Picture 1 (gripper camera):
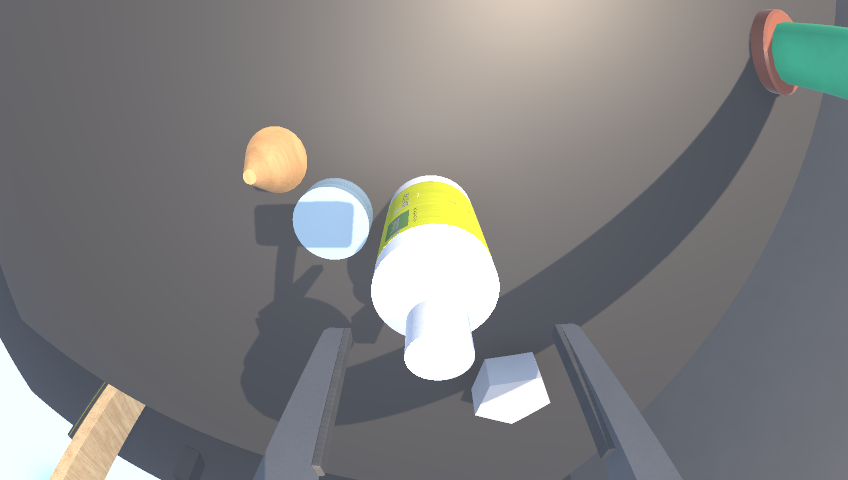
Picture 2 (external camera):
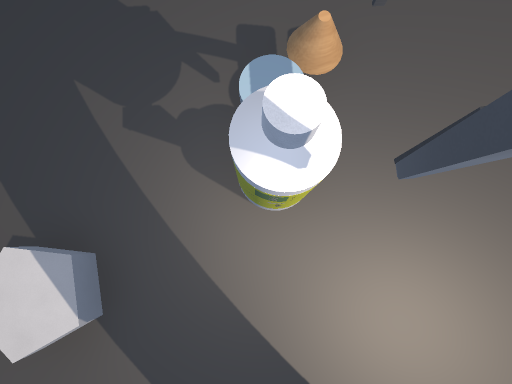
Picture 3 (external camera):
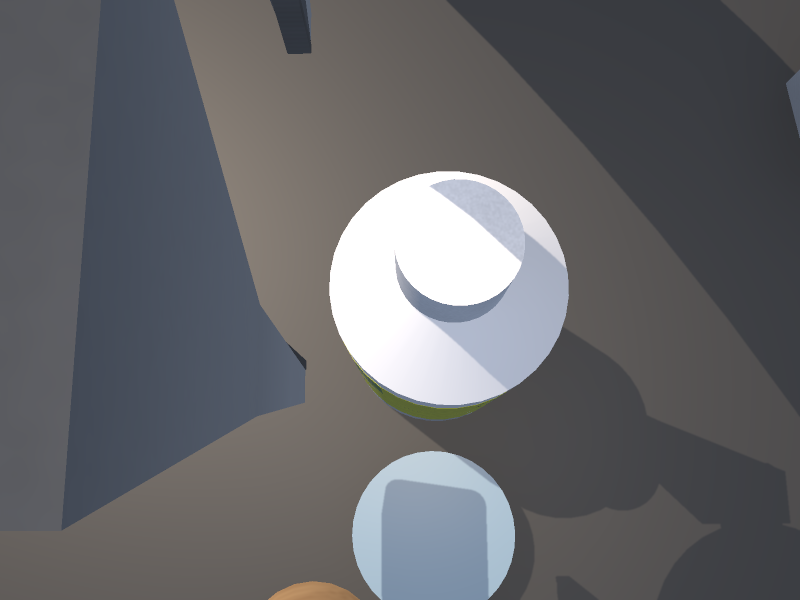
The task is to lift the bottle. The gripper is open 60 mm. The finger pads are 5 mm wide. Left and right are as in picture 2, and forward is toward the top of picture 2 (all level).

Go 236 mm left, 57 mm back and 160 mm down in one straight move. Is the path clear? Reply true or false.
false
